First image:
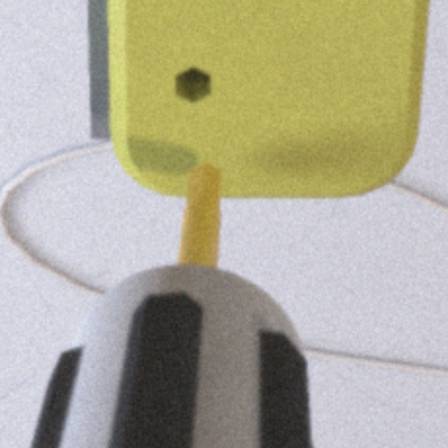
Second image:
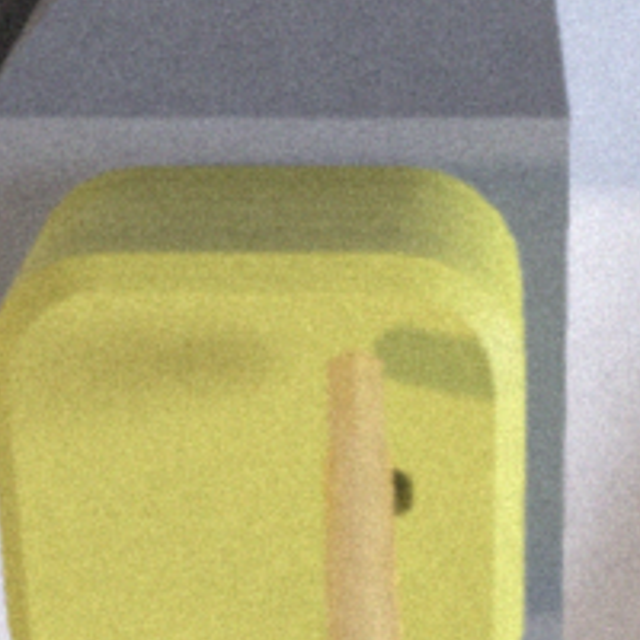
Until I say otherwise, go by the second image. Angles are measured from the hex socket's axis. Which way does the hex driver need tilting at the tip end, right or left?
Right
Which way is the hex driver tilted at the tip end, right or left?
Left
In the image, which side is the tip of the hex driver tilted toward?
Left
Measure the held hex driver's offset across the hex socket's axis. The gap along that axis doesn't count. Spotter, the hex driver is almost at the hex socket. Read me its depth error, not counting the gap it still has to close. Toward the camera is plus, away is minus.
+9 mm
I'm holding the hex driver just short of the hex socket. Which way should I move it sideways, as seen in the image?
Right.
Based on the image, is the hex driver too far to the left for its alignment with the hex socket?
Yes
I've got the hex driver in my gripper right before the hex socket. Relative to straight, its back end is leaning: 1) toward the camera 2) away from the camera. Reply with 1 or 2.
2
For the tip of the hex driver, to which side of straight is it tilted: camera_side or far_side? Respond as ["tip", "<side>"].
["tip", "camera_side"]
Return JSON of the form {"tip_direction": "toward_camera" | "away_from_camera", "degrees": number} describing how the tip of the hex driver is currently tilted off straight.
{"tip_direction": "toward_camera", "degrees": 9}
